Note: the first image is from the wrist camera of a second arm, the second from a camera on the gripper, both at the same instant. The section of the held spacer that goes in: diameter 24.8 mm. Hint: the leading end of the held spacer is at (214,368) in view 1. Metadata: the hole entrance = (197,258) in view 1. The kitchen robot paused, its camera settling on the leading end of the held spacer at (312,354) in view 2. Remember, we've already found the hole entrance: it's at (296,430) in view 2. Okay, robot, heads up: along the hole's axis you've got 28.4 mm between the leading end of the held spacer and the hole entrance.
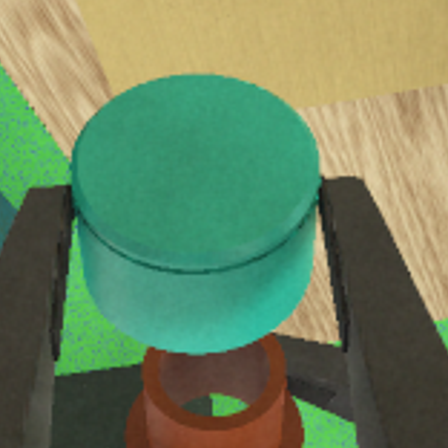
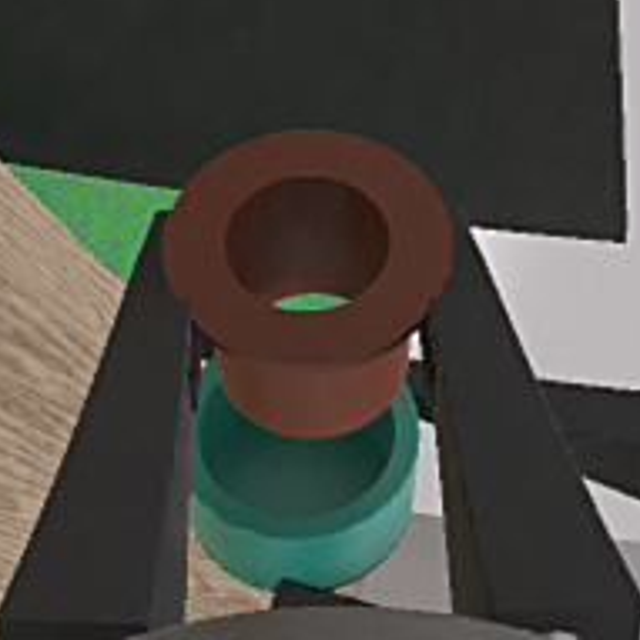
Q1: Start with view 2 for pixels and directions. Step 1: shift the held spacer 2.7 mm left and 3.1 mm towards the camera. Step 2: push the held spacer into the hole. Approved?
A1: No. That move goes the wrong way. Move the held spacer 2.7 mm left and 3.1 mm away from the camera. Then push it straight in.
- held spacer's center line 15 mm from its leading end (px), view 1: (214,409)
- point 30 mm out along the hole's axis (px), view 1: (200,357)
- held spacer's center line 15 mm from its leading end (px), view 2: (309,294)
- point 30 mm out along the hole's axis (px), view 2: (291,329)
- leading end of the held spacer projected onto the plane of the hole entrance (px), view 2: (315,448)
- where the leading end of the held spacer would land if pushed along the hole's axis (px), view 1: (212,275)
